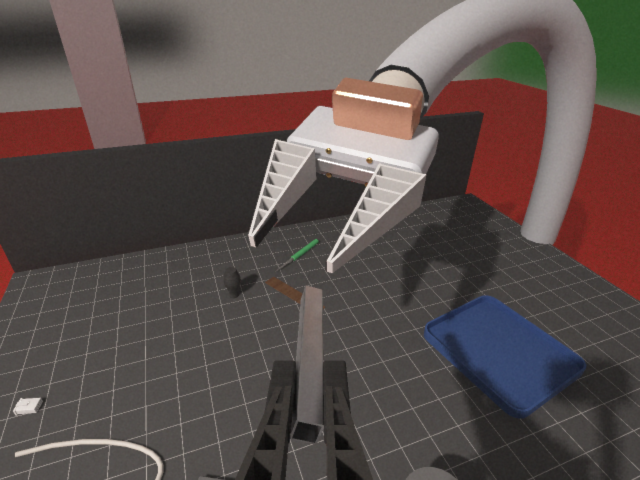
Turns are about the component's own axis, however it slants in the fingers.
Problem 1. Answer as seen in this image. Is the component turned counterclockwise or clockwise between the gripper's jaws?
Clockwise
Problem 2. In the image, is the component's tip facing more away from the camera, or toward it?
Away
